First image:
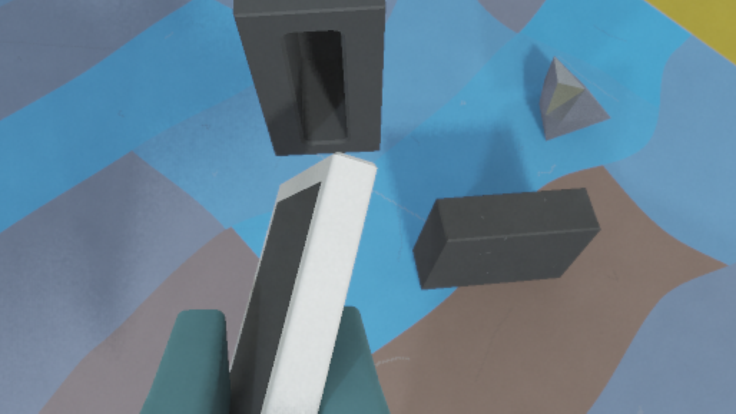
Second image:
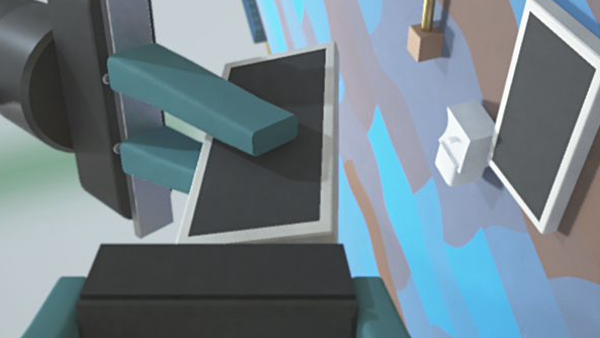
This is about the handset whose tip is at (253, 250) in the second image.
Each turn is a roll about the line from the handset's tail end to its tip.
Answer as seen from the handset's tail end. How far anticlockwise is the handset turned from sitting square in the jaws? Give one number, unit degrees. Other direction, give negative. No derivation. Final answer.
-13

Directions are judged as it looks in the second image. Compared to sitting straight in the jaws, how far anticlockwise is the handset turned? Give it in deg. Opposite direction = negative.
13

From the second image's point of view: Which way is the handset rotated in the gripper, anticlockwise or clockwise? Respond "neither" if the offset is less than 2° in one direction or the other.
anticlockwise
